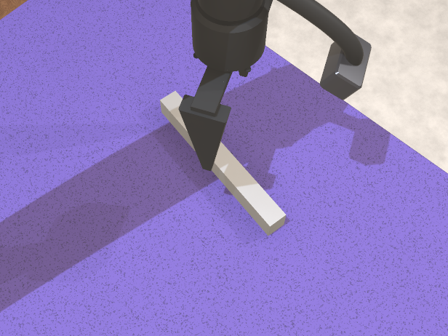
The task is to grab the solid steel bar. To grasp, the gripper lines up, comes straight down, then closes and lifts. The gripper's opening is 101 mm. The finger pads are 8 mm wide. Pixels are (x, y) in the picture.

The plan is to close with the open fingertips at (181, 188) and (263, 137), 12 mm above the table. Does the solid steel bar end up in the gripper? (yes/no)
yes
